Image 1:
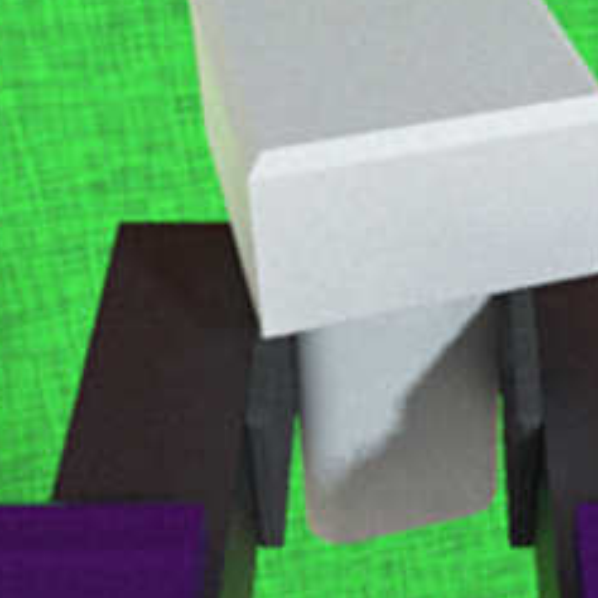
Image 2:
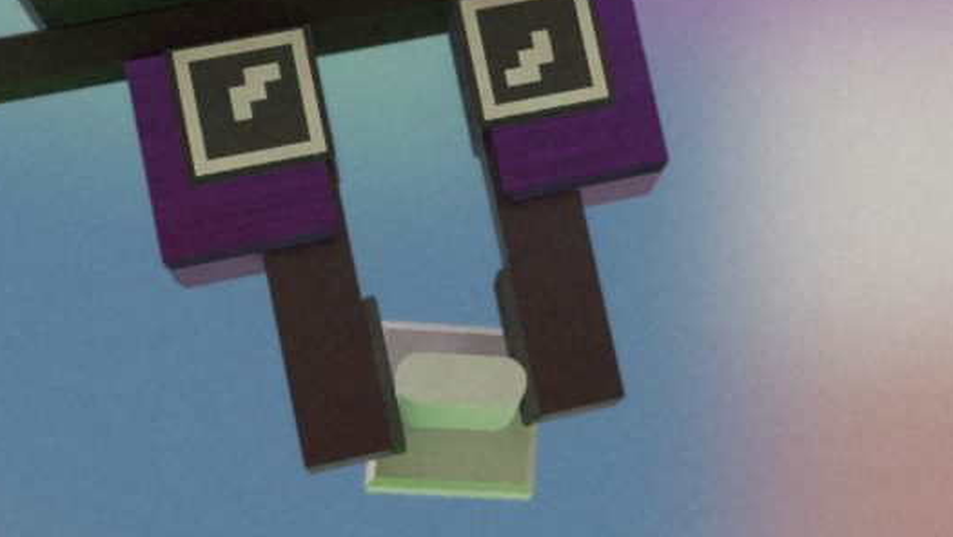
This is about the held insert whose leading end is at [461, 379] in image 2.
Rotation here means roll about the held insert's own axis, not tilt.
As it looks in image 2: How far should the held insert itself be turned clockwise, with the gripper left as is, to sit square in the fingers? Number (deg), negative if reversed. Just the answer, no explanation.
-16
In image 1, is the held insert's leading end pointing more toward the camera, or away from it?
away
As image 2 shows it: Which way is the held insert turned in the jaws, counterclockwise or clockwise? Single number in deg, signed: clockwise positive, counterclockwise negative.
+16
